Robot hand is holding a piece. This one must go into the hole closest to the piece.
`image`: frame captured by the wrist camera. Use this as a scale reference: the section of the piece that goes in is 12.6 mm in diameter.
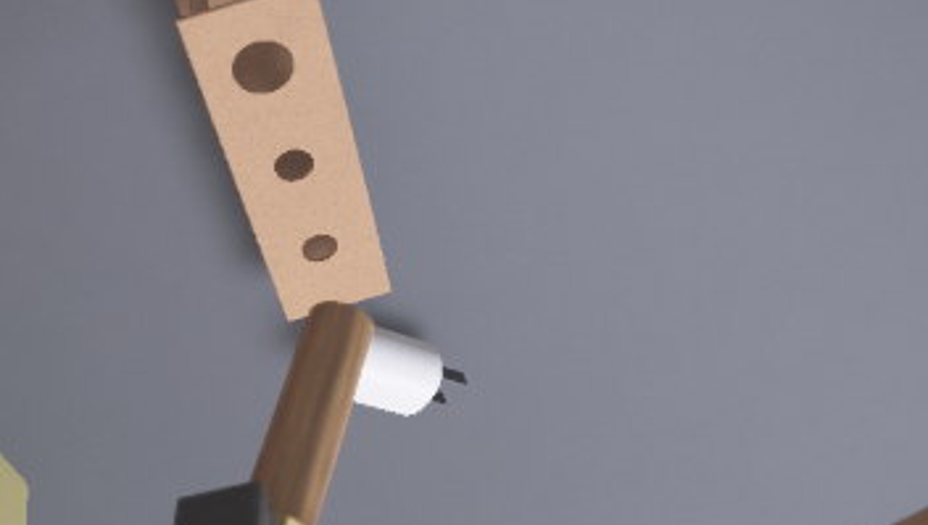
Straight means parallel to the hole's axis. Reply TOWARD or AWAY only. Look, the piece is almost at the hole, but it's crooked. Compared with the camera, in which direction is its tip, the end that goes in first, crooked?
TOWARD

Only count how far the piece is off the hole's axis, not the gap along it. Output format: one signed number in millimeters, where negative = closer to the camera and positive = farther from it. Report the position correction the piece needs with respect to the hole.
-4.9

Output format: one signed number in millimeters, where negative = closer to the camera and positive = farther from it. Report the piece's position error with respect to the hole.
4.9

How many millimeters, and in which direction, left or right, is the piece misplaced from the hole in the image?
2.2 mm, right

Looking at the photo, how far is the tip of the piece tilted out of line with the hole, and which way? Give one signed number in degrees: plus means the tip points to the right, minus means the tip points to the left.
27°

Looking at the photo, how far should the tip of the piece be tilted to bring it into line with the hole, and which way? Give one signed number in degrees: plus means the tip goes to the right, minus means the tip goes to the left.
-27°

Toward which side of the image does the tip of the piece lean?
Right
